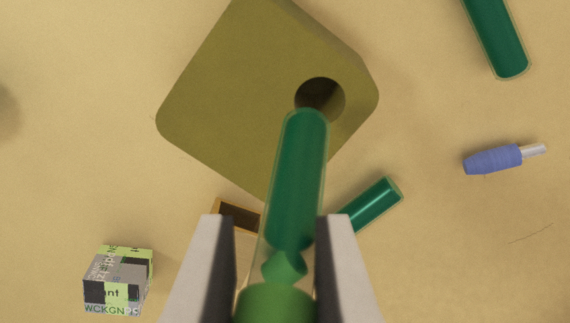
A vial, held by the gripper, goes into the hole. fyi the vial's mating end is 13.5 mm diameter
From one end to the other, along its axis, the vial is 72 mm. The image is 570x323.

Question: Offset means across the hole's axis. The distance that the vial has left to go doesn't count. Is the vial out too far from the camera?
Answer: No
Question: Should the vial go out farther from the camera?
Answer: Yes
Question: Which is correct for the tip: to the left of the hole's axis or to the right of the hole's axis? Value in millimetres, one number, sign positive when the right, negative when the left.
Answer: -4.9
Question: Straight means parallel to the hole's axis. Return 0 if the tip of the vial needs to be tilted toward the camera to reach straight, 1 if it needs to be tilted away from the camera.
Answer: 1
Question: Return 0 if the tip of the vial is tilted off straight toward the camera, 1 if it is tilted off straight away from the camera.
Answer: 0
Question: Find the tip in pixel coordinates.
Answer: (306, 124)
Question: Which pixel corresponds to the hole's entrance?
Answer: (319, 101)
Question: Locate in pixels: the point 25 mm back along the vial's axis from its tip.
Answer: (296, 189)
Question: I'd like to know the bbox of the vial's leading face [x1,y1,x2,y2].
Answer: [285, 107, 328, 141]
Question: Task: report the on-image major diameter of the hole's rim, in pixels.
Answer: 52 px
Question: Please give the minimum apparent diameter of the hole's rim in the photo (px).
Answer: 49 px
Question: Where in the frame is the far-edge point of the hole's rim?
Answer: (322, 125)
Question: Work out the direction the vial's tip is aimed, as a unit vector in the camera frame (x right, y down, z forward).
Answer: [0.13, -0.68, 0.72]
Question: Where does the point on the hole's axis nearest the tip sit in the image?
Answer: (325, 133)
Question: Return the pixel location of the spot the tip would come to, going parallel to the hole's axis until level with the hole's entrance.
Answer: (303, 93)
